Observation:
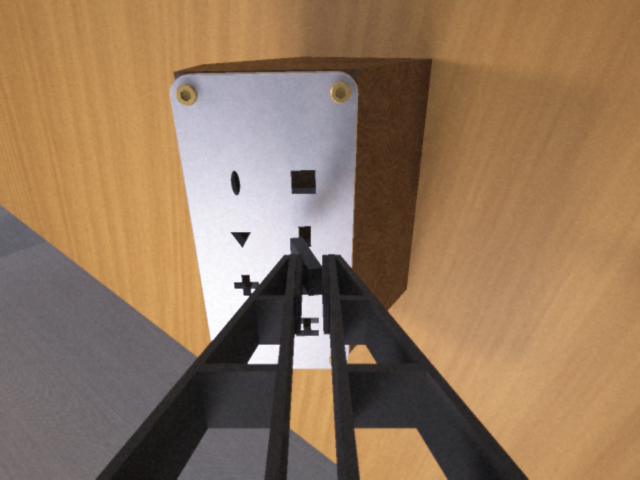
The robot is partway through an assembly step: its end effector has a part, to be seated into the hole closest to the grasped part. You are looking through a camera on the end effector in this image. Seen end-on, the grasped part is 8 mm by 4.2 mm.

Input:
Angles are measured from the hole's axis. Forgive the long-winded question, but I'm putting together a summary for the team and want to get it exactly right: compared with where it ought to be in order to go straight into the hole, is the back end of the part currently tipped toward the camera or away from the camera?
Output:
Toward

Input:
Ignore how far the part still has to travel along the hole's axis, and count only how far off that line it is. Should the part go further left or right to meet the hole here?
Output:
right

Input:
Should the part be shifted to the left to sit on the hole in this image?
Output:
No

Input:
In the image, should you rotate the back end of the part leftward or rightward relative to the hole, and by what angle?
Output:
Leftward, 12.0°

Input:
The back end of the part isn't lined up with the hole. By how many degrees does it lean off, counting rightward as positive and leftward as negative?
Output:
+12.0°

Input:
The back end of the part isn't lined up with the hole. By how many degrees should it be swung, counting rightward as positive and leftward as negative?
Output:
-12.0°
